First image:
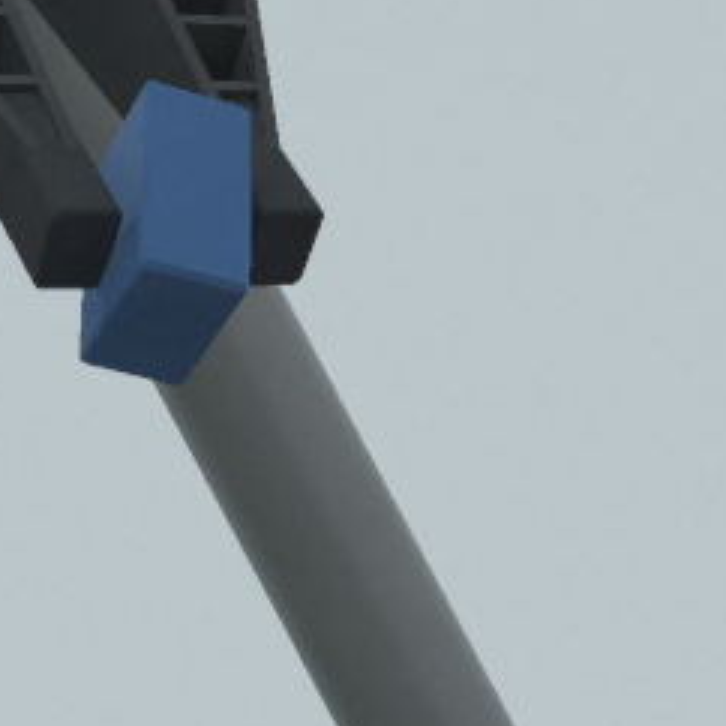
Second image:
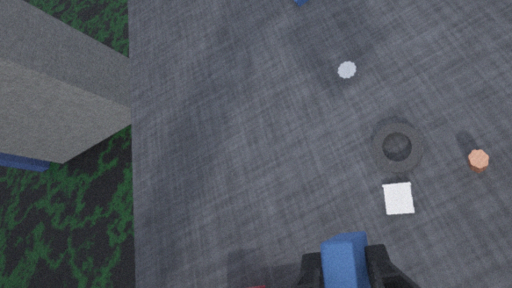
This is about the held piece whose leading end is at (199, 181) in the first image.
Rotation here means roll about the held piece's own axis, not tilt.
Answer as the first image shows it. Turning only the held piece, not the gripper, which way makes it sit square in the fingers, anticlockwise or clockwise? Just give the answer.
Anticlockwise

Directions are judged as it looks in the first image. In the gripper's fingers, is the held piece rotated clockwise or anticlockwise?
Clockwise

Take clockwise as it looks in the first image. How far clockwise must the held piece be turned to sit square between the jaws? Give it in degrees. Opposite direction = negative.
-17

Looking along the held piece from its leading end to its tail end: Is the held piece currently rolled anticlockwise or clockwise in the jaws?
Clockwise
